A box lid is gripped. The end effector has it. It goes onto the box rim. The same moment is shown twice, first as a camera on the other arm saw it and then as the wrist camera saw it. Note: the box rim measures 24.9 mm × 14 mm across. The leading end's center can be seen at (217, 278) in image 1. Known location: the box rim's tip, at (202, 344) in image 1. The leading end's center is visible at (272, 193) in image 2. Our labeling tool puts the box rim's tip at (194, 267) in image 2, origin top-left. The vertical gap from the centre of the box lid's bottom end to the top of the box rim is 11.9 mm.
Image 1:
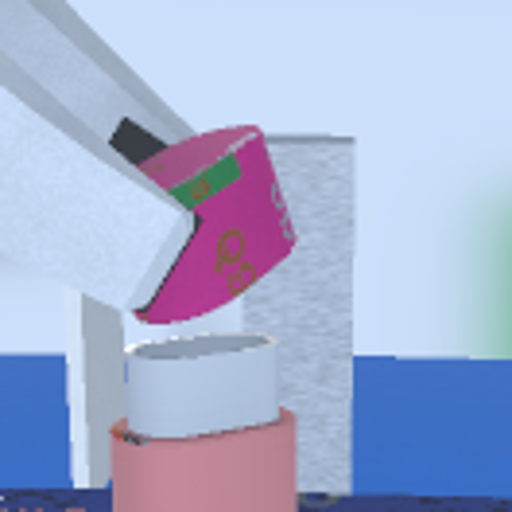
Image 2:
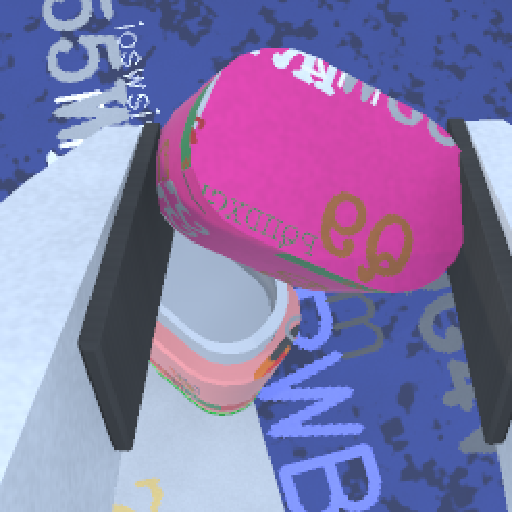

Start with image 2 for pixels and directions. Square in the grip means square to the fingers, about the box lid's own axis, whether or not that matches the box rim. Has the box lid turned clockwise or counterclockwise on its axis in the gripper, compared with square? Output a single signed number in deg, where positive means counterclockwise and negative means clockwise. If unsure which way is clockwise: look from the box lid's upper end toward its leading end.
-23
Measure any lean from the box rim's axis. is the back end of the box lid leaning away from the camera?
no
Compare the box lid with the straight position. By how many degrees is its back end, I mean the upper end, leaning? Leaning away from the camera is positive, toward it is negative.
-12°
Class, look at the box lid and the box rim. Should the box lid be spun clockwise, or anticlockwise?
clockwise
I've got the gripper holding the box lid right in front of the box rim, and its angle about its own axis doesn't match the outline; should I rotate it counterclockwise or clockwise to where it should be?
Rotate it 20° clockwise.
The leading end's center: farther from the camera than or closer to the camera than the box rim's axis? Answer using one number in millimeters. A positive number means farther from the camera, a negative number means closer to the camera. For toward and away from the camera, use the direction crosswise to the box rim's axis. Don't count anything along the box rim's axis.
6.3
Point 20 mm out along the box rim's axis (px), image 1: (200, 215)
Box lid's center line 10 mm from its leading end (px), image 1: (195, 215)
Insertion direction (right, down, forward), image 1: [0.01, 0.93, 0.36]
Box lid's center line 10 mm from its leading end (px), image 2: (307, 182)
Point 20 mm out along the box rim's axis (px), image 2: (189, 218)
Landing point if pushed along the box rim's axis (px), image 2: (265, 224)
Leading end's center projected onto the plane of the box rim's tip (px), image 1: (218, 358)
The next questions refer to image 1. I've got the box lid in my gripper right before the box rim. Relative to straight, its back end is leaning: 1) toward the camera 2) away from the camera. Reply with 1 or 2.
1
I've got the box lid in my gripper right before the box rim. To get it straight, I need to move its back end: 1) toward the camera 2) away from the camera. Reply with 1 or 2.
2
